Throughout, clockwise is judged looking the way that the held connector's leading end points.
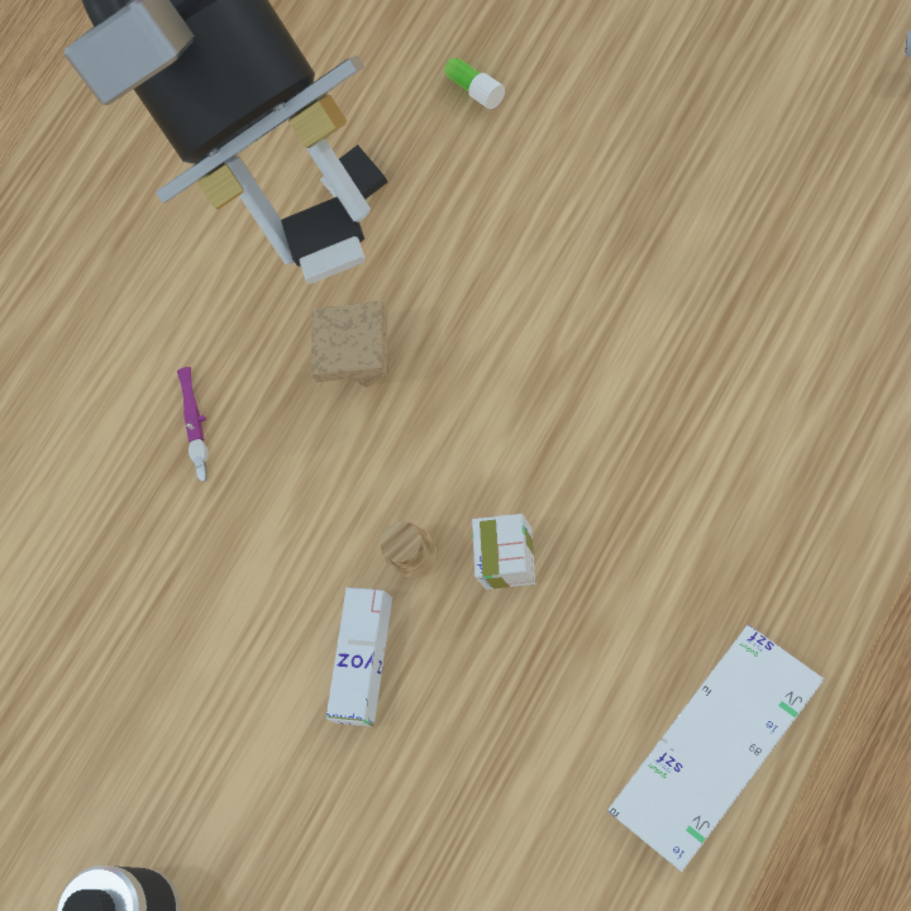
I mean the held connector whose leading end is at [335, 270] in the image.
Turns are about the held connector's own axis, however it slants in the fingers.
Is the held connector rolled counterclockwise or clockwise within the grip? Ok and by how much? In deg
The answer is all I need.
counterclockwise, 16°
